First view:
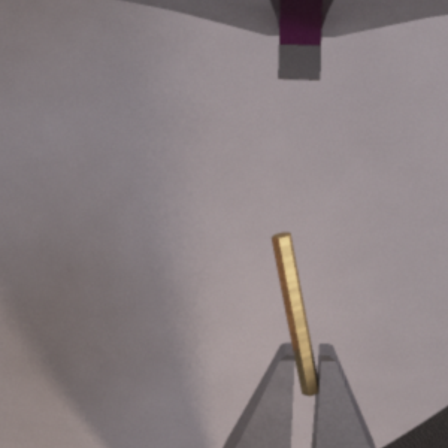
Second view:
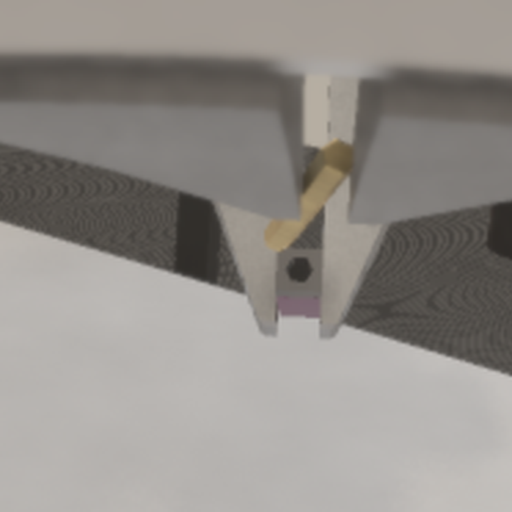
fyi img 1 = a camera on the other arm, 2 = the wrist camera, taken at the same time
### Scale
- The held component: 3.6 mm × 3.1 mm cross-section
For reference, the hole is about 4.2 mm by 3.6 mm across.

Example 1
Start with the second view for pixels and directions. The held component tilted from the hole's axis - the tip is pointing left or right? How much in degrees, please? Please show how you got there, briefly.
Tip at (277, 238)
30 mm back along its center line: (334, 163)
If it were straight, that would be at (267, 159)
The difference has a component of 67.3 px right
At about 10.9 px/mm, that's 67.3 / 10.9 = 6.2 mm
Its back end leans asin(6.2 / 30) = 12° that way, so its tip points left
Answer: left, 12°
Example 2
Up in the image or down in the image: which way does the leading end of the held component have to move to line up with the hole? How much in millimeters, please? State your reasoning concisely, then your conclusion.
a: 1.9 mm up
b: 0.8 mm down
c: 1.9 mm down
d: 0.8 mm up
Tip at (277, 238), hole at (299, 269)
Gap along the axis ≈ 26.9 mm
Pushed straight in, it lands at (282, 282)
Its miss has a component of 12.9 px down in the image
Scale that way ≈ 6.7 px/mm
Offset = 12.9 / 6.7 = 1.9 mm
Answer: a
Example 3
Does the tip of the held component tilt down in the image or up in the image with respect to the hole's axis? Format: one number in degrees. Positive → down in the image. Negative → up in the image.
0
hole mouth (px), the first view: (299, 79)
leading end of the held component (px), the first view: (280, 234)
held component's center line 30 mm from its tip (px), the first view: (309, 383)
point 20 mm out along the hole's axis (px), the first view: (295, 198)
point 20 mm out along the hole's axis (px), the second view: (297, 236)
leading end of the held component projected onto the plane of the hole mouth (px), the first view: (285, 79)
